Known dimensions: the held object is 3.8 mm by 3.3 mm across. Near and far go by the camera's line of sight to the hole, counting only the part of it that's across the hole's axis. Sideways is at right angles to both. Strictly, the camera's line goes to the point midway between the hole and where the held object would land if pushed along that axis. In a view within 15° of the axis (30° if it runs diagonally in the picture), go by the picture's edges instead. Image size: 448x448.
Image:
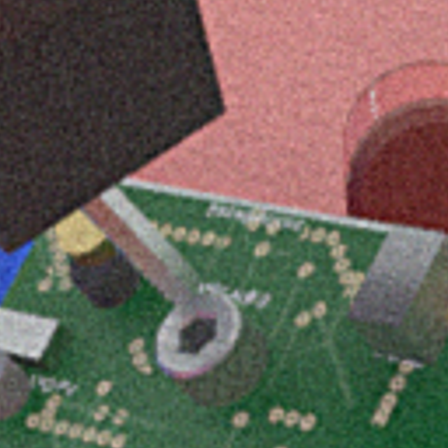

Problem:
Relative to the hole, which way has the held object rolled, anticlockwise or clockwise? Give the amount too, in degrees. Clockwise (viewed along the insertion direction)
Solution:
clockwise, 18 degrees
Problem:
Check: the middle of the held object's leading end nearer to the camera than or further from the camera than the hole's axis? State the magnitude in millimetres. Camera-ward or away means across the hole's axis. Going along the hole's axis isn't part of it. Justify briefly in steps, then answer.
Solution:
Tip at [184, 288], hole at [194, 332]
Gap along the axis ≈ 0.2 mm
Pushed straight in, it lands at [185, 289]
Its miss has a component of 37.6 px further from the camera
Scale that way ≈ 7.88 px/mm
Offset = 37.6 / 7.88 = 4.8 mm
Answer: further, 4.8 mm
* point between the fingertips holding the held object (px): [68, 148]
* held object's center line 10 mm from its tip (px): [124, 226]
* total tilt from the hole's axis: 0 degrees
